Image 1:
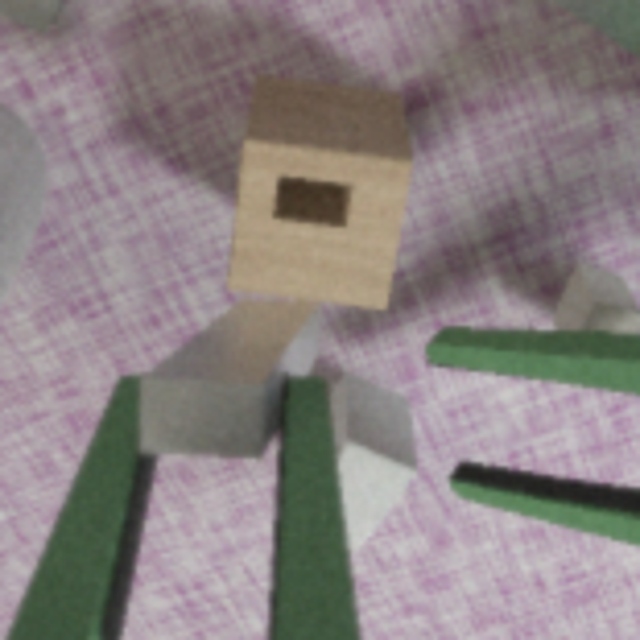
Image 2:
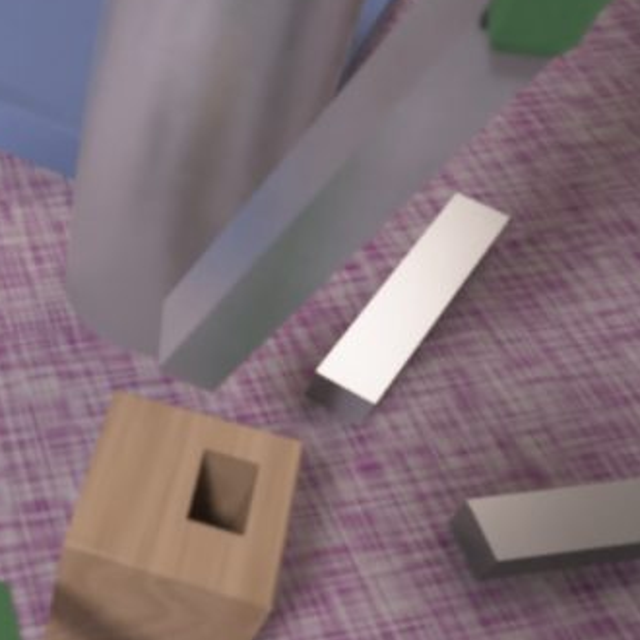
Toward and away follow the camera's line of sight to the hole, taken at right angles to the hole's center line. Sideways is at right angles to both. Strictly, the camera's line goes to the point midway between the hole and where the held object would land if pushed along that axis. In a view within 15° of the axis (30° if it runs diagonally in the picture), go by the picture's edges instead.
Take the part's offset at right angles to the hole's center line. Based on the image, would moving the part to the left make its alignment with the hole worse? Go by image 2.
Yes

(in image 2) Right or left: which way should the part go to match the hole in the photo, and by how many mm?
Right, 11 mm

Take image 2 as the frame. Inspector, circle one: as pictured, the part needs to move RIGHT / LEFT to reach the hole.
Right

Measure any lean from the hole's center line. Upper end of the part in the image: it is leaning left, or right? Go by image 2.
right

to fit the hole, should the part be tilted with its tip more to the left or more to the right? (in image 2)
right

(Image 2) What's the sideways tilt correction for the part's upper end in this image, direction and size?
Left, 20°

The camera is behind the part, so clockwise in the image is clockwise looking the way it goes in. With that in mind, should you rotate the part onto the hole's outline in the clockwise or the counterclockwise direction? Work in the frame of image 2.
Rotate it in the clockwise direction.

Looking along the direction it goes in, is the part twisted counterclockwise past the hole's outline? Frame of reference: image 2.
Yes.

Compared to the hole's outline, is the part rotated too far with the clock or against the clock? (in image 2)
against

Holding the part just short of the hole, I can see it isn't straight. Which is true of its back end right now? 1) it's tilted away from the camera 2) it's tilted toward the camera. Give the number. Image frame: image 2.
1

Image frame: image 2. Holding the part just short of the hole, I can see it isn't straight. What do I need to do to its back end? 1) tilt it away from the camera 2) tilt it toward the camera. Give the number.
2

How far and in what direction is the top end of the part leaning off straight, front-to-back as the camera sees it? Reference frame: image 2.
10° away from the camera

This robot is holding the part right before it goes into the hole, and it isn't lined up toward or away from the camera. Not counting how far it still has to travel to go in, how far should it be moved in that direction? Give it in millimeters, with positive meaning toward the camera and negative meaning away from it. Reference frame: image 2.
+2 mm
